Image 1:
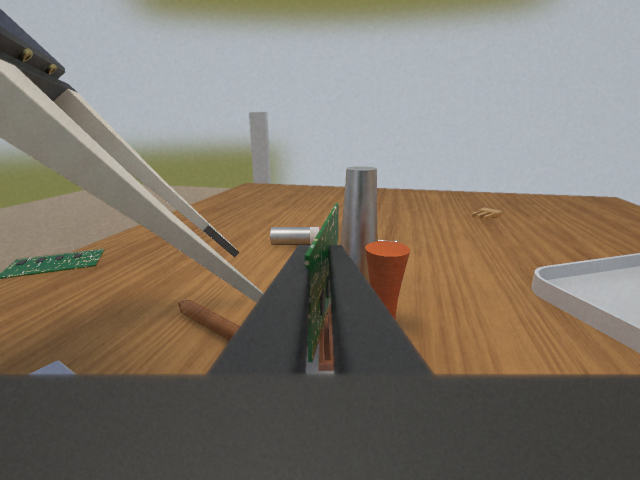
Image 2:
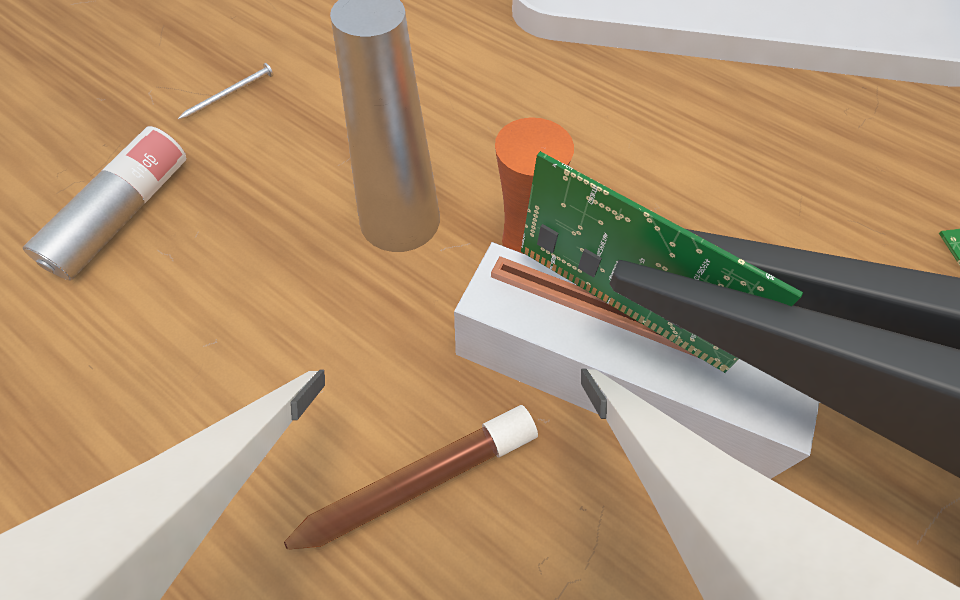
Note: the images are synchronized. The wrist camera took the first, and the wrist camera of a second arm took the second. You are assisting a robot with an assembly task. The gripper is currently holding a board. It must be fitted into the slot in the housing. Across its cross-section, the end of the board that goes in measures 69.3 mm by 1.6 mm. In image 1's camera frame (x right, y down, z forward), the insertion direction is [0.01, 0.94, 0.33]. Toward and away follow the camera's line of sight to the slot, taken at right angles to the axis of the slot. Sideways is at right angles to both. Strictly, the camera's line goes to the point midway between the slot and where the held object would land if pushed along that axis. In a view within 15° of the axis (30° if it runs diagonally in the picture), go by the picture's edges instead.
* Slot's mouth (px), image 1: [325, 311]
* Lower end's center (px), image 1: [326, 312]
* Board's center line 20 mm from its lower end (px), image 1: [325, 274]
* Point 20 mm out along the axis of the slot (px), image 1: [325, 272]
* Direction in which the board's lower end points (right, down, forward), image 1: [0.02, 0.94, 0.35]
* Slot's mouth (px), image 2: [608, 306]
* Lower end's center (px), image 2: [619, 307]
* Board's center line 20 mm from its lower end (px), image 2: [636, 272]
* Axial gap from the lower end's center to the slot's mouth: 1 mm
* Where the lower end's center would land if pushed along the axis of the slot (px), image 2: [618, 309]
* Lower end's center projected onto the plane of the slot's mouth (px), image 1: [326, 314]
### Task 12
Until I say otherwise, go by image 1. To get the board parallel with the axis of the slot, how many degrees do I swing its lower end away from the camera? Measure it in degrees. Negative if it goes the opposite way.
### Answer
-1.4
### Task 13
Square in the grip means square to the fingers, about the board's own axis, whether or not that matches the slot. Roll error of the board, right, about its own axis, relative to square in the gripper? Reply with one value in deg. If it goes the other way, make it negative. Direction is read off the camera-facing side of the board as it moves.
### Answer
-10.9
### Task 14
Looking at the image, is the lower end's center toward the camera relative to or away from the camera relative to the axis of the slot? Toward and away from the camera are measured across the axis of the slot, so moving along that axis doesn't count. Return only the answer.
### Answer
Toward
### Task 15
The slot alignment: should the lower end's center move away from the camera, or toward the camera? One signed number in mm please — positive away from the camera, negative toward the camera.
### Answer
3
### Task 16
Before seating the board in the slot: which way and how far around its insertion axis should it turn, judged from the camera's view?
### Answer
counterclockwise 10.9°
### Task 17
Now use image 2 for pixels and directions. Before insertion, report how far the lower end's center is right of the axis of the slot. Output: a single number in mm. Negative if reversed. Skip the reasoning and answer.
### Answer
3
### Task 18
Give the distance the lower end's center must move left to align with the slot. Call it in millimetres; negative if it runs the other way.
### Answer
3
